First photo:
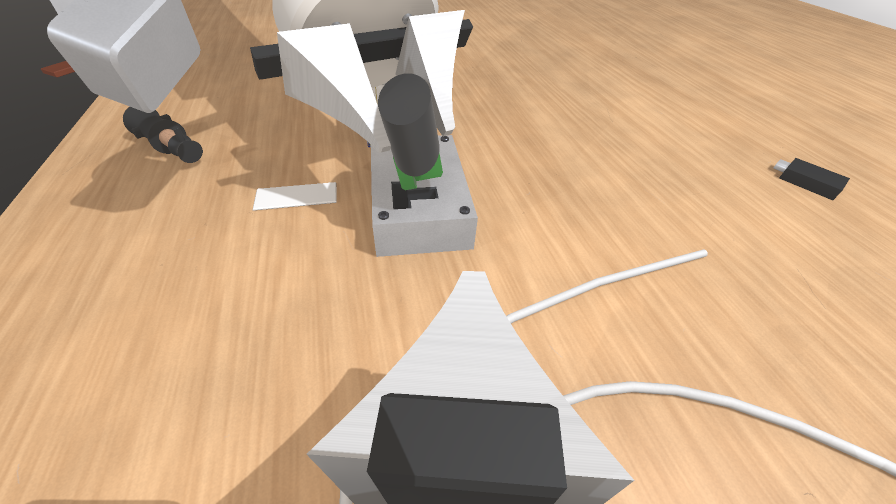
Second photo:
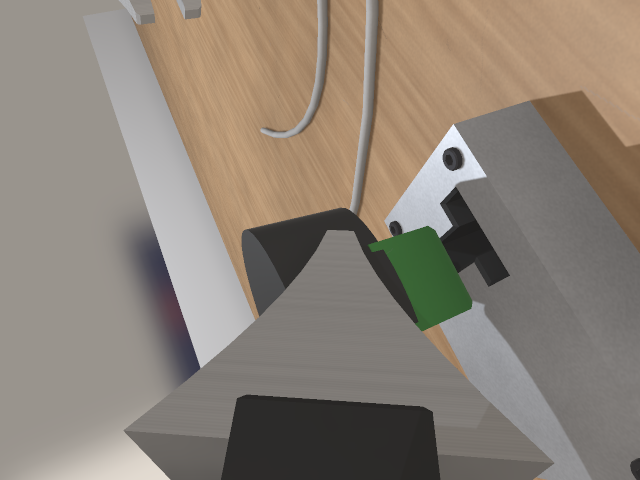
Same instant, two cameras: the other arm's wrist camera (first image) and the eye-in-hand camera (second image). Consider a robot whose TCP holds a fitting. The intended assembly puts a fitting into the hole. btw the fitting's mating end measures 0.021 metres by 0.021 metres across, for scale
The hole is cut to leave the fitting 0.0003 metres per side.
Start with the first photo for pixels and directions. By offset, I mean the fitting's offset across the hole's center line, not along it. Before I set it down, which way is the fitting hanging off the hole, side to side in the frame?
Right
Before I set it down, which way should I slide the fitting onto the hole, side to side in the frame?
Left
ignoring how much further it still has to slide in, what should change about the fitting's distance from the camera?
make it closer
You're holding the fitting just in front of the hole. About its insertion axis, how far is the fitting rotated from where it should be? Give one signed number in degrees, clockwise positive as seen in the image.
+3°
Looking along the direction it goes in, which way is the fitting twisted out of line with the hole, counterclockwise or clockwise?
It's twisted 3° clockwise out of line.
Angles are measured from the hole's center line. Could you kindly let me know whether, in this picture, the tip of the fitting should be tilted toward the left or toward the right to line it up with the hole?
The tip should be tilted toward the left.
